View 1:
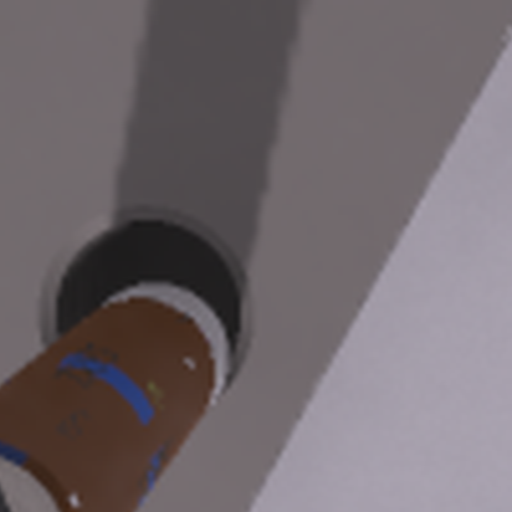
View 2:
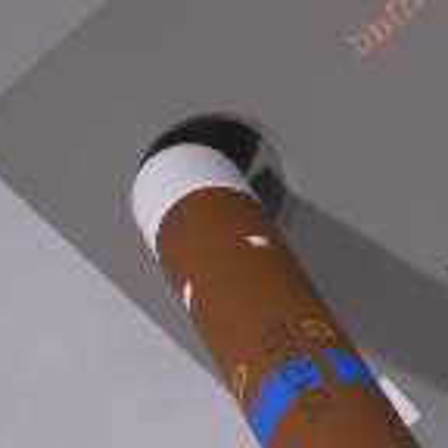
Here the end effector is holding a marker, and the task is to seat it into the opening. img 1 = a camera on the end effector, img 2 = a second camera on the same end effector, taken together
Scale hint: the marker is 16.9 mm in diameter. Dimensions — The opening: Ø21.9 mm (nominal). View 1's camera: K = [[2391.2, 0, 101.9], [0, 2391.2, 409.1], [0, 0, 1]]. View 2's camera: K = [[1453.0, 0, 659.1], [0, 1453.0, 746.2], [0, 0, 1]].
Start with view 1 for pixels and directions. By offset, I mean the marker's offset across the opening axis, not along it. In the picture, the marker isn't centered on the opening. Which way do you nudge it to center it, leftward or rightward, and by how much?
Leftward, 1.5 mm
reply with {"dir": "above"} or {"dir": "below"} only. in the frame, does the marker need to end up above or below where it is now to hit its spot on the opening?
{"dir": "above"}
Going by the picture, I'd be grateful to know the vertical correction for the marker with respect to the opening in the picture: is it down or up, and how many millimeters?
Up, 4.5 mm
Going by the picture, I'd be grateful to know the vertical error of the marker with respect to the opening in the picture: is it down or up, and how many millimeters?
Down, 4.5 mm
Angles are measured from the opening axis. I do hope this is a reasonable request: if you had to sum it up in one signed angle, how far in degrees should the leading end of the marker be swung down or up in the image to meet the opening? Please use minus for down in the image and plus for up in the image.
-2.6°
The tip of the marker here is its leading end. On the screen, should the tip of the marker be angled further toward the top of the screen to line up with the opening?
No
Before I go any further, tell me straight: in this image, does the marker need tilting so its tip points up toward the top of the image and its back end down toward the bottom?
No
